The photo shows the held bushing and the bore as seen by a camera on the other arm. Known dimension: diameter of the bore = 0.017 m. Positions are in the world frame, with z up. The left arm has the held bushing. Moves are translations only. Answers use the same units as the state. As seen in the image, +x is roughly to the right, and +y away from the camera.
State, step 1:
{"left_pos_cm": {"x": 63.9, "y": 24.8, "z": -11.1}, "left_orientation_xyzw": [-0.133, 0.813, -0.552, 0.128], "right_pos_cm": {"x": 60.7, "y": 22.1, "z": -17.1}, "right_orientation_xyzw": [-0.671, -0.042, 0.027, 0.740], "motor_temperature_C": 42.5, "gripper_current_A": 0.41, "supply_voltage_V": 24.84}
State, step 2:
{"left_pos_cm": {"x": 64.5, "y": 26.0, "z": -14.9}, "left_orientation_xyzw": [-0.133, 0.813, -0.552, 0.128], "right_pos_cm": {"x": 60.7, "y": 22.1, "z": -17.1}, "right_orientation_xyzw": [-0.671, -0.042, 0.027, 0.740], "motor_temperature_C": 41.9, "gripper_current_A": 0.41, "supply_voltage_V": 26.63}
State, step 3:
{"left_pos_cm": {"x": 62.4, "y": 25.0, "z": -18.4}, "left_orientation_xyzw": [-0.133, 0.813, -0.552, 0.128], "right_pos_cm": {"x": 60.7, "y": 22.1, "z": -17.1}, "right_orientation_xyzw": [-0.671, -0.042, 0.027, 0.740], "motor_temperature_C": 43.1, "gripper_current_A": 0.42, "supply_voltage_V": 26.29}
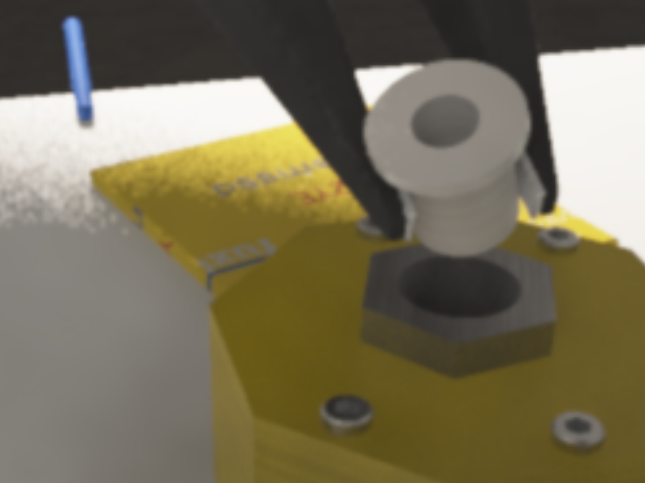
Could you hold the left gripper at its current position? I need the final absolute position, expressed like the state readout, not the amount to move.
{"x": 62.4, "y": 25.0, "z": -18.4}
